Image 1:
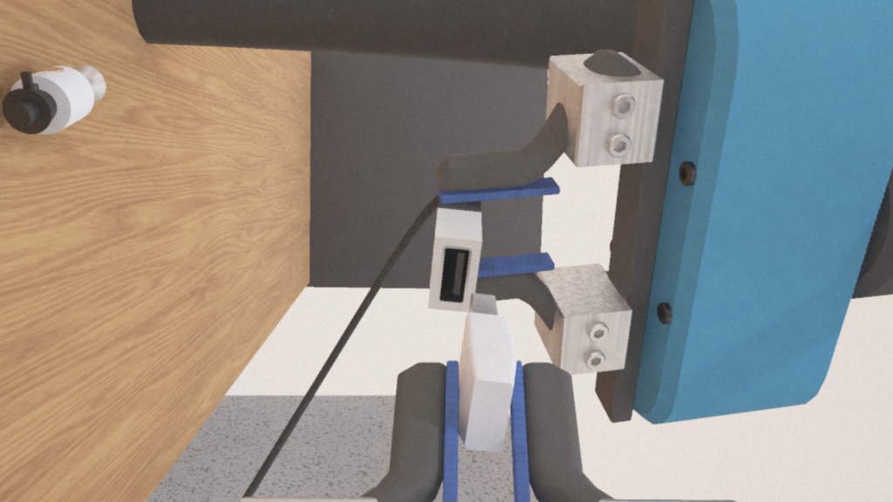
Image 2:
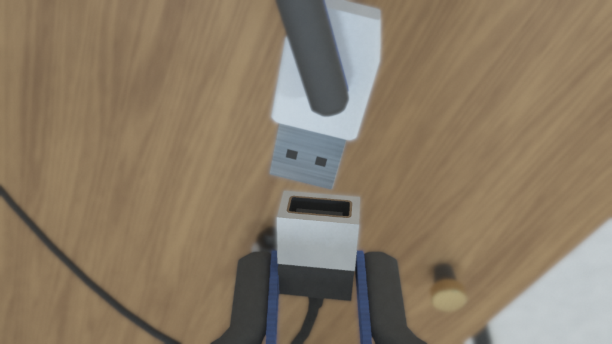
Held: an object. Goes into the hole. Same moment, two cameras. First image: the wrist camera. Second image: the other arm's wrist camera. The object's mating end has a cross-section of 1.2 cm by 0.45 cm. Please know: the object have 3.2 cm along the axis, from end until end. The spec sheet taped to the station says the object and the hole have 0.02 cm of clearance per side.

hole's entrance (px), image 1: [454, 275]
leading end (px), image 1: [478, 323]
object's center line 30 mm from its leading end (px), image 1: [487, 407]
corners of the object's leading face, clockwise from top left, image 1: [471, 292], [495, 295], [486, 353], [462, 350]
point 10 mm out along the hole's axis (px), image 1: [453, 303]
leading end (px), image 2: [302, 176]
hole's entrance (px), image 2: [319, 206]
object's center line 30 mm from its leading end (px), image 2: [339, 21]
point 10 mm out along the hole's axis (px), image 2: [321, 166]
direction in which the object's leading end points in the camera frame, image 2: [-0.20, 0.80, 0.57]
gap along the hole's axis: 11.1 mm
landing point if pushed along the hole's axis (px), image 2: [301, 221]
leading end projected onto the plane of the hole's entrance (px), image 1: [478, 291]
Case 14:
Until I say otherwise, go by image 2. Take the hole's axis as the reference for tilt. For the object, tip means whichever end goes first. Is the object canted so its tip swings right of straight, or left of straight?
Left
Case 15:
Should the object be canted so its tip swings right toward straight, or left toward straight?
Right
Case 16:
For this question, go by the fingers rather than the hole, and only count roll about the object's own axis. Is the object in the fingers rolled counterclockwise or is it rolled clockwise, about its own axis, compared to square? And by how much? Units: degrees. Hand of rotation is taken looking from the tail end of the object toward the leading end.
clockwise, 8.1 degrees
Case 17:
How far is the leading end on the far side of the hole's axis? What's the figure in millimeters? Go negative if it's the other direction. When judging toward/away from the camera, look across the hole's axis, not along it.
-4.8
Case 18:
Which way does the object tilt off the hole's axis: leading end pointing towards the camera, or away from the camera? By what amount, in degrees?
away, 1.6 degrees
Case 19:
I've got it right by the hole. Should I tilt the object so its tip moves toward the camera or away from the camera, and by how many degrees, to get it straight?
Tip toward the camera, 1.6°
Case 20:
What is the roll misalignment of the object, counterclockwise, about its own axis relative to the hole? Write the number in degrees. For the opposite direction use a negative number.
-1.5
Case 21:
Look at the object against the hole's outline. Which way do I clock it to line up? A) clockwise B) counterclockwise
B
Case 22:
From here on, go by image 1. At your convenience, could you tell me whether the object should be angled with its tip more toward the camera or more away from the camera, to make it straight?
Toward
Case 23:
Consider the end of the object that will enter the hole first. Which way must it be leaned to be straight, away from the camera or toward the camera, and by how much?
Toward the camera, 10.2°
